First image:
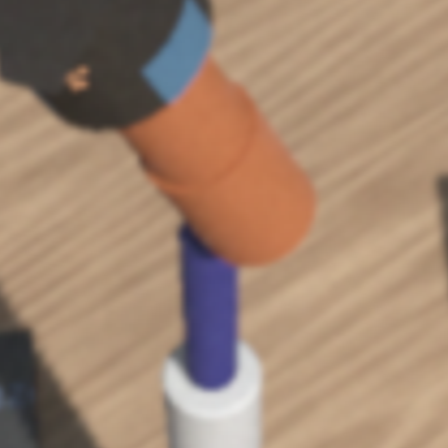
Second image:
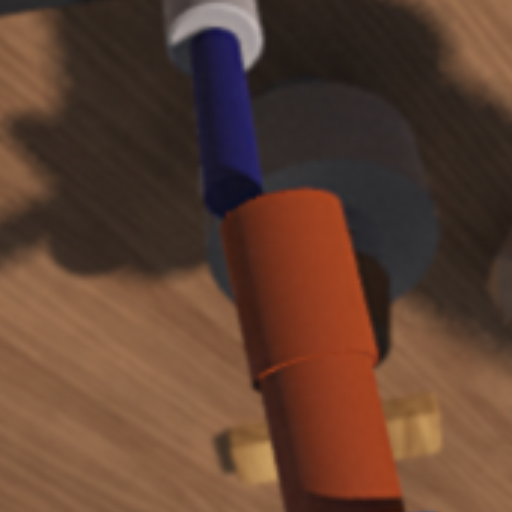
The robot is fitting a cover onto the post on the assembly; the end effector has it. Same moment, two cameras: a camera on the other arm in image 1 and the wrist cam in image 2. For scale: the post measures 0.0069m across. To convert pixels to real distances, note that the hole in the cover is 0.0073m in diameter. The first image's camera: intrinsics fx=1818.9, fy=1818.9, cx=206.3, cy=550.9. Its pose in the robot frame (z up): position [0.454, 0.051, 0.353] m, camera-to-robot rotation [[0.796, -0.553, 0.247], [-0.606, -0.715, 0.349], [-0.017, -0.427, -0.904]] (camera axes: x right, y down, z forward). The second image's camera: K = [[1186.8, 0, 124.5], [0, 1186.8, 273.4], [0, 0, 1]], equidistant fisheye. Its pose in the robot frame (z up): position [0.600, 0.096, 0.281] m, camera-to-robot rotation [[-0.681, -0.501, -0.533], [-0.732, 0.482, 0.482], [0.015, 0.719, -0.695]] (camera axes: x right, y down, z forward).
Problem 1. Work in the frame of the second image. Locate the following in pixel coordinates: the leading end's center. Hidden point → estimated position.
(279, 215)

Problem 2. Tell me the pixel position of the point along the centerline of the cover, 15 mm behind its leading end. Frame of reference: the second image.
(310, 350)

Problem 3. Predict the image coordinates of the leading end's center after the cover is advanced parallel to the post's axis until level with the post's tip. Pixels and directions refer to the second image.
(270, 161)

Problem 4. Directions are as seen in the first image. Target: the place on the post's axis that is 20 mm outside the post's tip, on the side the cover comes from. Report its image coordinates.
(204, 115)

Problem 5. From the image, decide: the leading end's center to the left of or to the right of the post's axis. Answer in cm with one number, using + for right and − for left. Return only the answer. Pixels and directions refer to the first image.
0.58

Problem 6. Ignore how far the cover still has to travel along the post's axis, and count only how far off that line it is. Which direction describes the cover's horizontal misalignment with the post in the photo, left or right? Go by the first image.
Right

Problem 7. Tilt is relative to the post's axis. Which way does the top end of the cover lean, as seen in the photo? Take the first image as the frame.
Left

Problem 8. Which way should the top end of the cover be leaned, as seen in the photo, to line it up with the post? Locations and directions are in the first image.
Right

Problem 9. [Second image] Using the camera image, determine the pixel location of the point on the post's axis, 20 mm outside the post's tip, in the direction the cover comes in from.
(249, 336)

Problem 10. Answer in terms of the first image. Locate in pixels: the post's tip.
(207, 229)

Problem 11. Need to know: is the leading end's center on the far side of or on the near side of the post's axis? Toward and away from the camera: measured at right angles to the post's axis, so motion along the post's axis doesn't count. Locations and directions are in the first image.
Near side

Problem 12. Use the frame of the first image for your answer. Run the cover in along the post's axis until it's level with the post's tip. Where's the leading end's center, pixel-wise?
(259, 260)

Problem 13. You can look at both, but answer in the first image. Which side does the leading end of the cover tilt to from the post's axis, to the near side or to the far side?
Far side

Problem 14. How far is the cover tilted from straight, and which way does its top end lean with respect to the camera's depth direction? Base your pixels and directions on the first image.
7 degrees, top end toward the camera

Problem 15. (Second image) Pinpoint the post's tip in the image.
(234, 202)

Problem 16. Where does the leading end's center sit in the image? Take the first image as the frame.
(260, 214)

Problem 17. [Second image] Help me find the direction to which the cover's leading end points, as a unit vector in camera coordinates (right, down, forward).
[-0.16, -0.91, 0.37]

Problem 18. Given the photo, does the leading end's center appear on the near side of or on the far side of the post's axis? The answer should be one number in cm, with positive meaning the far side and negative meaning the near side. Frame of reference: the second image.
-0.55
